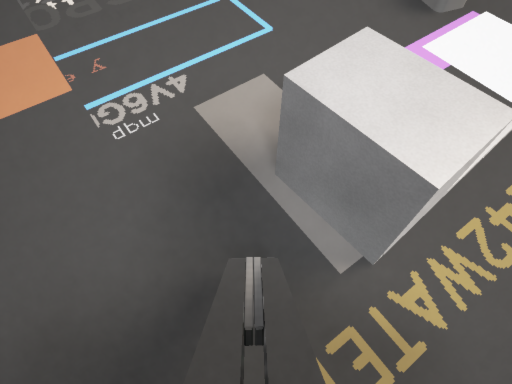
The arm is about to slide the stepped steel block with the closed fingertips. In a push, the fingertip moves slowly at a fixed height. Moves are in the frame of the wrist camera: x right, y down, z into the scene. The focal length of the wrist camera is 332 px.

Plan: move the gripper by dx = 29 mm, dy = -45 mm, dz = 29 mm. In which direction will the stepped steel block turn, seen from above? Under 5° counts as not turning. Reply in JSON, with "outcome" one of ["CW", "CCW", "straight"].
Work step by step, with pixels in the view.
The push goes from (253, 264) to (326, 132).
In the view, it goes mostly up.
The center of mass is at (386, 142). Projected to the push's height, it's at (380, 153).
The push's line passes left of the center of mass.
Pushing up, left of the center of mass, turns it clockwise.
Answer: {"outcome": "CW"}
